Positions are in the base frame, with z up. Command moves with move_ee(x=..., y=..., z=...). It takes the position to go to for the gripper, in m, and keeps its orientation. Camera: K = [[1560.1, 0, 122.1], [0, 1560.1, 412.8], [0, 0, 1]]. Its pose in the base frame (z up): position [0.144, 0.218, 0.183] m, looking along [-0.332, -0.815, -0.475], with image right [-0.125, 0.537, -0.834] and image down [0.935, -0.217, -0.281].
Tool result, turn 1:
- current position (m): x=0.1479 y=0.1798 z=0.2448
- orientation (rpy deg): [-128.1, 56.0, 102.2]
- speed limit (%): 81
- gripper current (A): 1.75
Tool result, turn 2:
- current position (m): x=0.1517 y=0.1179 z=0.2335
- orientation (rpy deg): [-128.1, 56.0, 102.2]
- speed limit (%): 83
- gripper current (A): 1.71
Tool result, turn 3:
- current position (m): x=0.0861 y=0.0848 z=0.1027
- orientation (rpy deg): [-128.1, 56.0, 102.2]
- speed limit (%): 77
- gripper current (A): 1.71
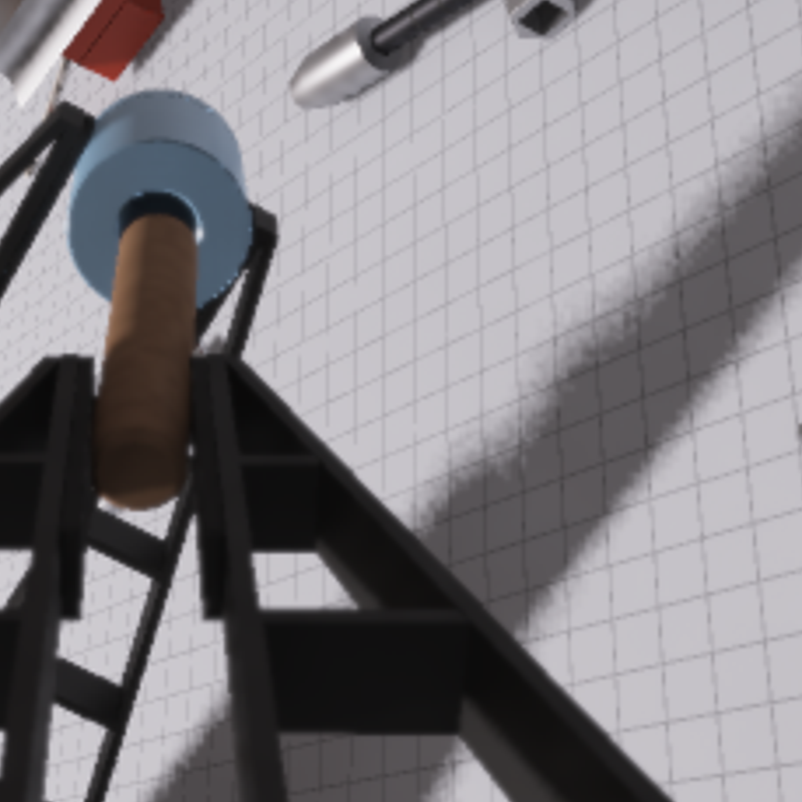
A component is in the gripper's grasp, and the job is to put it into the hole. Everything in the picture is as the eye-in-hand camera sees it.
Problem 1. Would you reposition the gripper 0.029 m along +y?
move_ee(x=0.0861, y=0.1138, z=0.1027)
